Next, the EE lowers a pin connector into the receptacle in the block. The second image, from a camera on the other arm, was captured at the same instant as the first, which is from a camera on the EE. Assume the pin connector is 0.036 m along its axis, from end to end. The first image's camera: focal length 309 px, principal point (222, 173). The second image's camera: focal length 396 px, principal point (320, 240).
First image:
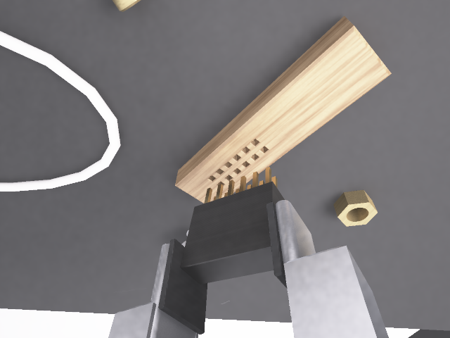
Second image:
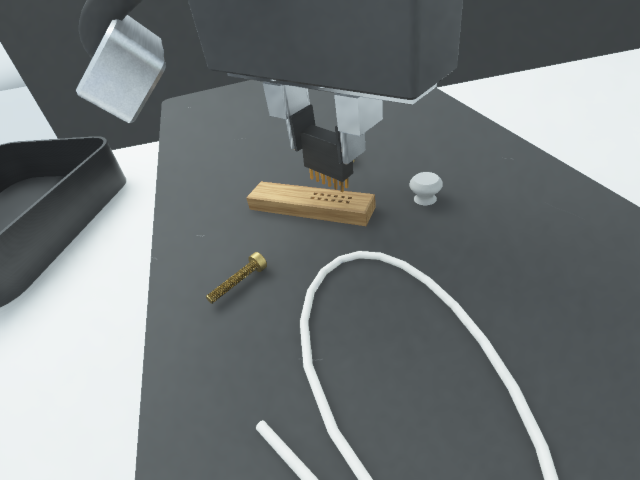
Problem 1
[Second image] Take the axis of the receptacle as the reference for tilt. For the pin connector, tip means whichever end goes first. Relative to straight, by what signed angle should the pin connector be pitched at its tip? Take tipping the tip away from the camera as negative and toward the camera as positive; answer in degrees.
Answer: +5°
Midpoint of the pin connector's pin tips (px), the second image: (329, 183)
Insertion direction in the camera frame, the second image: [0.13, 0.76, 0.64]
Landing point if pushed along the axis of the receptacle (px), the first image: (240, 165)
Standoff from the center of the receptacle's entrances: 10.8 mm
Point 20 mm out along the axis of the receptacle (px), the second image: (327, 172)
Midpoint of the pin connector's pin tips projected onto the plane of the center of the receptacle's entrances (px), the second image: (330, 196)
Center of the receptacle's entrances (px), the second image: (331, 197)
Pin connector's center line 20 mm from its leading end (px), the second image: (327, 157)
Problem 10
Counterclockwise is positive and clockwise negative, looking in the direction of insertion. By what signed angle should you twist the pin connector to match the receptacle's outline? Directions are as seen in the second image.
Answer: +17°
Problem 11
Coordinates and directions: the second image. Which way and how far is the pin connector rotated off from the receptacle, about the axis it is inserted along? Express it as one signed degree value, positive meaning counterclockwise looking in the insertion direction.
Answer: -17°
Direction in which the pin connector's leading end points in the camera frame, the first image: [0.12, -0.68, 0.72]
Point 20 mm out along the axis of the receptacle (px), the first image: (237, 200)
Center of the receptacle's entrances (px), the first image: (237, 165)
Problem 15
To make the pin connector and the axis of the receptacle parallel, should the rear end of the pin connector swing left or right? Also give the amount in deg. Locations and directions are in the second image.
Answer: 3 degrees left
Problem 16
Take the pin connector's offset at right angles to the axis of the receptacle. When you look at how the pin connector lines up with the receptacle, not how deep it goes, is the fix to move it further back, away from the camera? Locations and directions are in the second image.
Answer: No
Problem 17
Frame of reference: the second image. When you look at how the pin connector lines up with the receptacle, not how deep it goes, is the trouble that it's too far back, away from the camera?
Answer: Yes
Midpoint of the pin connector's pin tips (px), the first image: (241, 183)
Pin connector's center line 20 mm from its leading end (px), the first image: (236, 226)
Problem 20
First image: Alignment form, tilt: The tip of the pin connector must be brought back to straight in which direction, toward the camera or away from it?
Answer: The tip must be brought back 2° away from the camera.
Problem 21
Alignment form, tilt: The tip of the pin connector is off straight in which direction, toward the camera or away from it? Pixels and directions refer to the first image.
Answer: The tip is off straight by 2° toward the camera.
